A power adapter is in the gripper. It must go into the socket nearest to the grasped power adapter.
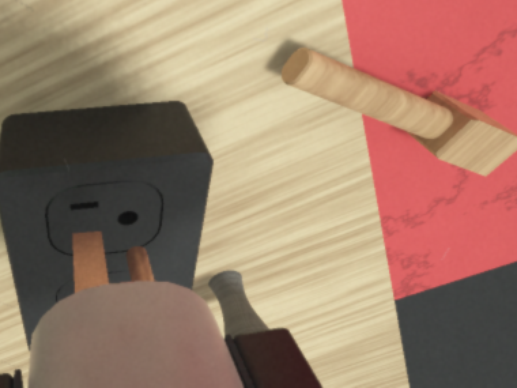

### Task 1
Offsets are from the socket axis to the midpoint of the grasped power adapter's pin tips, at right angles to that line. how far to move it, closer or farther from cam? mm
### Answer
farther, 3.7 mm

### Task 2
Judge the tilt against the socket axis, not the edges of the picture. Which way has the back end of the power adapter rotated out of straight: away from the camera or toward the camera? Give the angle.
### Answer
Toward the camera, 13°

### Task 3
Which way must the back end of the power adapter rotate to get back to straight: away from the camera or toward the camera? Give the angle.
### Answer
Away from the camera, 13°
